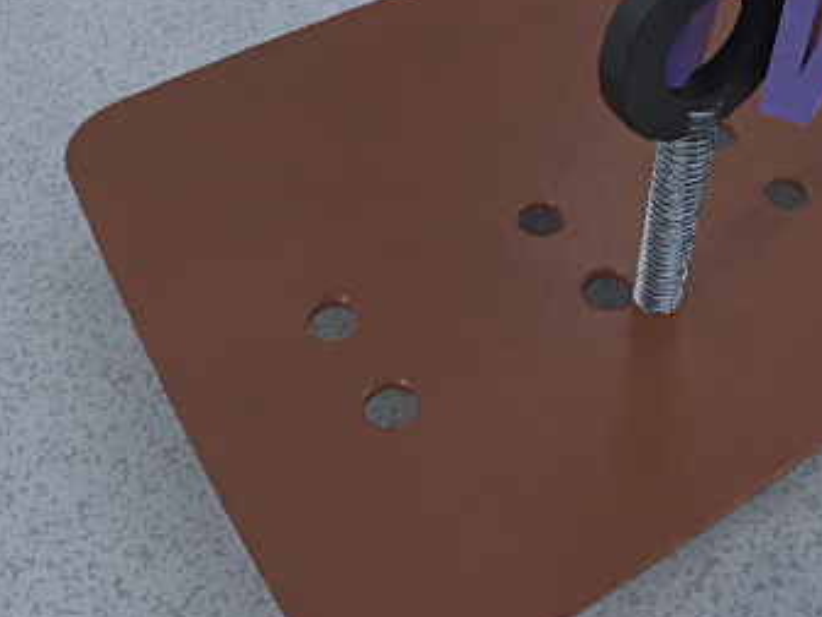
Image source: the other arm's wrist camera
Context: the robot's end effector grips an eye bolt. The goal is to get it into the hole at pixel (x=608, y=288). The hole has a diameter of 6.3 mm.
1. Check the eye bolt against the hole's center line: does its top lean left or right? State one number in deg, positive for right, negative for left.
+2
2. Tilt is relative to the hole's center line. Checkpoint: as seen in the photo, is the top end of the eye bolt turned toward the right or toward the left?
right
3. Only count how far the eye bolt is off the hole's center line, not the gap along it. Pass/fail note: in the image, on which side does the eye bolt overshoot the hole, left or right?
Right
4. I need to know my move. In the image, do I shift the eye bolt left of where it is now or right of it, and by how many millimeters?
Left of it, 6.0 mm
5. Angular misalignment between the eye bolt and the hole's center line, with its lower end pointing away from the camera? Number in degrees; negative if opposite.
+1
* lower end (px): x=656, y=297
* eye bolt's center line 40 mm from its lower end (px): x=705, y=33
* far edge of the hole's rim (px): x=610, y=269
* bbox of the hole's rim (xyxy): [583, 269, 633, 307]
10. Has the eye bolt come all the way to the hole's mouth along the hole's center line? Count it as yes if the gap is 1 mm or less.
yes
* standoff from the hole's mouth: 0.2 mm
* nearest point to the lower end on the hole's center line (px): x=608, y=287
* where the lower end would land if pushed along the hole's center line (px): x=656, y=298
